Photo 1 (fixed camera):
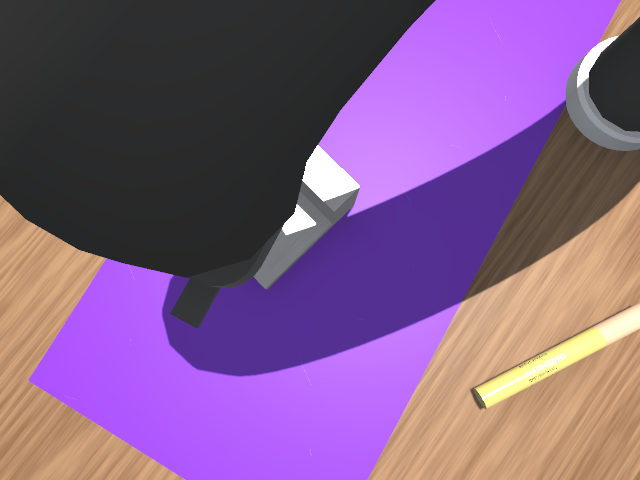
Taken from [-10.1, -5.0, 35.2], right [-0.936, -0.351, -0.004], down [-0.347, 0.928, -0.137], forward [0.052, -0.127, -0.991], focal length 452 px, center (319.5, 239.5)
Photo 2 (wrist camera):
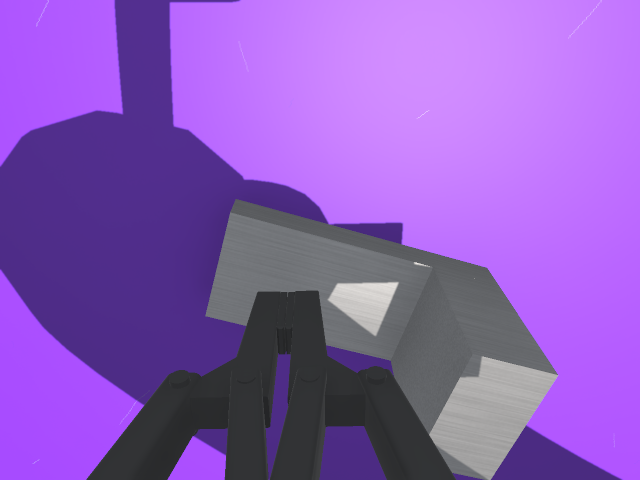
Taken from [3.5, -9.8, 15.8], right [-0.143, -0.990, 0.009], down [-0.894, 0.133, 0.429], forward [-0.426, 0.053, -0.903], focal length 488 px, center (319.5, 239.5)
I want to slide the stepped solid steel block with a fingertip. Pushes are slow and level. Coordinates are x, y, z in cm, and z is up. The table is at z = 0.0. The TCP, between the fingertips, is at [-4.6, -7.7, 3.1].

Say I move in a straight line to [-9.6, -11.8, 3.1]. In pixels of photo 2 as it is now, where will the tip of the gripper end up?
[428, 409]

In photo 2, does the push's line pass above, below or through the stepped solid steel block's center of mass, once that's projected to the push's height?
Below it

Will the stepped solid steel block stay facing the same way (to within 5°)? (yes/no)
no
